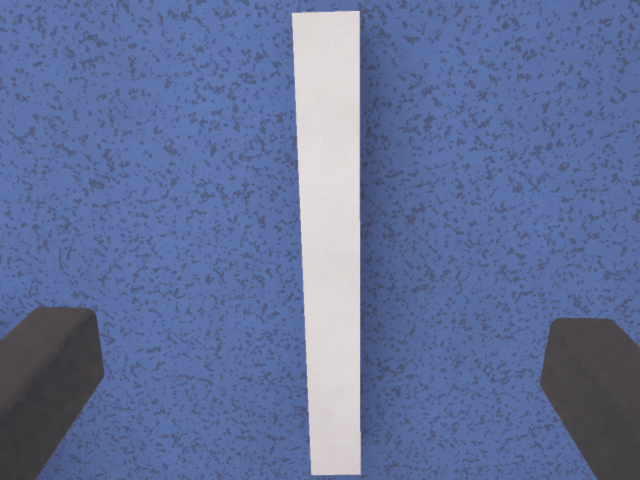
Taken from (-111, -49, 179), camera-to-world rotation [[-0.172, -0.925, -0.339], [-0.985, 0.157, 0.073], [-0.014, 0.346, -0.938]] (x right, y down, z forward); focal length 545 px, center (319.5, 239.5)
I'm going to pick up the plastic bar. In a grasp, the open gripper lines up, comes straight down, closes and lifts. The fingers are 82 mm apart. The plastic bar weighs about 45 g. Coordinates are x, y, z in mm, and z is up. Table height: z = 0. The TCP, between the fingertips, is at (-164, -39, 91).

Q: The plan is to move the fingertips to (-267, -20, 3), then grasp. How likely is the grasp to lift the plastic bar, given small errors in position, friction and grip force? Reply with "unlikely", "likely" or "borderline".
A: borderline
